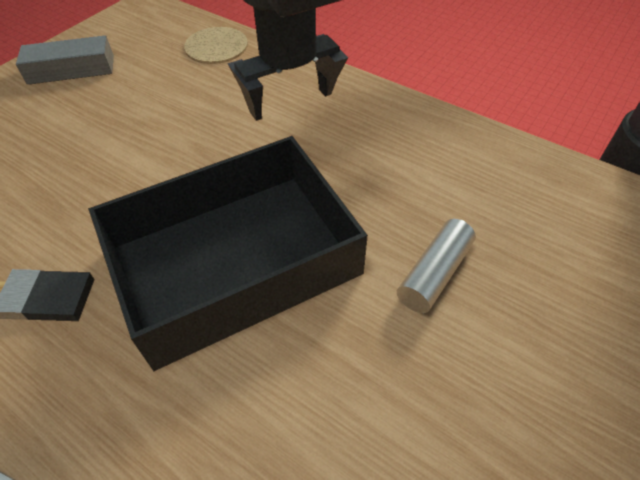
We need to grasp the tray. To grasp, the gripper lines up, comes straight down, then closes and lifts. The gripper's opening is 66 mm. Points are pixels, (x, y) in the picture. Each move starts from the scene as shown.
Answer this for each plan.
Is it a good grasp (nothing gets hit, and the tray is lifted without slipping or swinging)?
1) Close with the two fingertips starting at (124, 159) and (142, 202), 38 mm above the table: No
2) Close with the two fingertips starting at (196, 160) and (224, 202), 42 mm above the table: Yes
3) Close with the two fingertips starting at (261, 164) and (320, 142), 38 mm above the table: No
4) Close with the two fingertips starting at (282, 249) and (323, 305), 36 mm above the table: Yes
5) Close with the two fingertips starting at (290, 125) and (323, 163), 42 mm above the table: No
